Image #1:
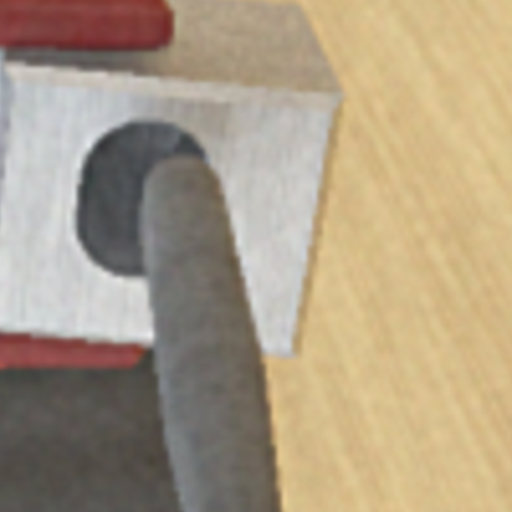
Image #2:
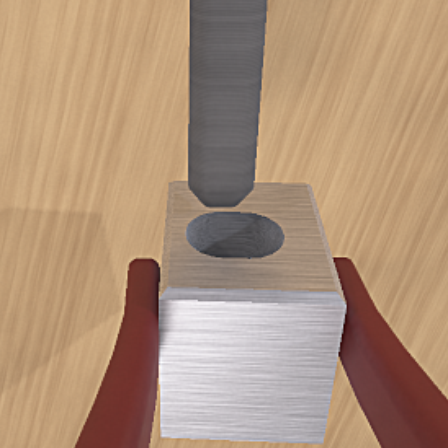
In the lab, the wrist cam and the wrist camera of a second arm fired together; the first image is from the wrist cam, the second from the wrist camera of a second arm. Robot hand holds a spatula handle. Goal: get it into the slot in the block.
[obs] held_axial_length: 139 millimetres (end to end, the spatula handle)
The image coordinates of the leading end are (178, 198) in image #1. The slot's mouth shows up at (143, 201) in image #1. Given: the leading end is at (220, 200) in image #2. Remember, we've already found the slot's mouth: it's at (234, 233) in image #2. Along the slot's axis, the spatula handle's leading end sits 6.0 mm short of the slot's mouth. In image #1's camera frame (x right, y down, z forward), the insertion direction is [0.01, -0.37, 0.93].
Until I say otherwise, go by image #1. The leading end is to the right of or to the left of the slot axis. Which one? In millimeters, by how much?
4.1 mm right

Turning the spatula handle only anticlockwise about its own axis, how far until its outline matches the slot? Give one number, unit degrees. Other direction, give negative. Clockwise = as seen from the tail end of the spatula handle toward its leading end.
-4

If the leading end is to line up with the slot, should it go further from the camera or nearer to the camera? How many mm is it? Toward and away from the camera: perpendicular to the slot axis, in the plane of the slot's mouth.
1.9 mm further

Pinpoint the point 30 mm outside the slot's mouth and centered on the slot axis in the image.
(160, 309)

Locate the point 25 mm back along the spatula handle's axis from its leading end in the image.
(195, 289)

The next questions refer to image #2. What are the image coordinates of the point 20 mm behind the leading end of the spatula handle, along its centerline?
(223, 114)

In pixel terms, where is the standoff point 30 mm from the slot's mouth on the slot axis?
(241, 102)

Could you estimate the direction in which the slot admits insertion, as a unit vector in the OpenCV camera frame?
[0.01, 0.89, 0.46]

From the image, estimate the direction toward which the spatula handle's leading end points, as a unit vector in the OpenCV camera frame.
[0.01, 0.88, 0.47]

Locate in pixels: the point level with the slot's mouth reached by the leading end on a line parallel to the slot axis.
(219, 223)

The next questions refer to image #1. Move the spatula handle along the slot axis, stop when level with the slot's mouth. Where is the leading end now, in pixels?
(174, 179)

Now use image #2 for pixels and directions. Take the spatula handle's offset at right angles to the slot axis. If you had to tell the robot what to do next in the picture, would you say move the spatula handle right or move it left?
I'd say move it right.

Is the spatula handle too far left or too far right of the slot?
left
